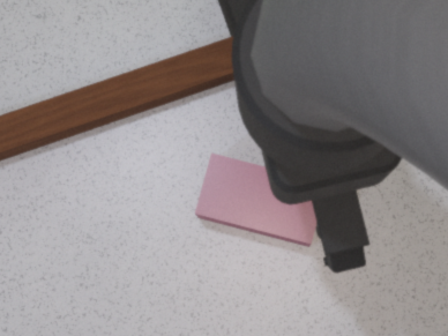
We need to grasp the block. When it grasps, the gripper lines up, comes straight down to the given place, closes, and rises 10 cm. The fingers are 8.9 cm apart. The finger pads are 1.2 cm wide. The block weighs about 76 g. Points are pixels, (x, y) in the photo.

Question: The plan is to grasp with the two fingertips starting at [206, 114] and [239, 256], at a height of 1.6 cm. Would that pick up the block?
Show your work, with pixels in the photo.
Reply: Way in: clear.
The fingers overlap it by 1.6 cm from their tips.
Width at the pads: 4.6 cm
Once gripped, the pads press on it about 15° from head-on.
Weight: about 76 g
Center of mass: [261, 200], 2.4 cm horizontally from the middle of where it's gripped
The pads can hold that.
Answer: Yes.
